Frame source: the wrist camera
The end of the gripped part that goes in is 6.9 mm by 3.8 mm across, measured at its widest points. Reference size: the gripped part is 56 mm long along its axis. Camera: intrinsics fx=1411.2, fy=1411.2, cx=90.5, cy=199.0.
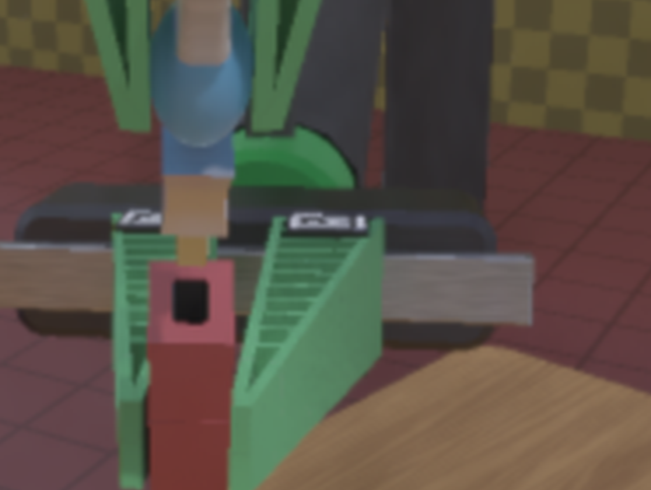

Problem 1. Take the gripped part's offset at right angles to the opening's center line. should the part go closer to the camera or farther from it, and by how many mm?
closer to the camera, 1 mm
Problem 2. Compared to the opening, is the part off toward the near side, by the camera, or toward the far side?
Toward the far side, 1 mm.
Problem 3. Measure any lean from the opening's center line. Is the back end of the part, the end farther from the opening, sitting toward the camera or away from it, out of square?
Toward the camera
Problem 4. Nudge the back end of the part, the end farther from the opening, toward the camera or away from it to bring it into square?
Away from it
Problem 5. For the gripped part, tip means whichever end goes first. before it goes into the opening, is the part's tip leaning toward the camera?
no
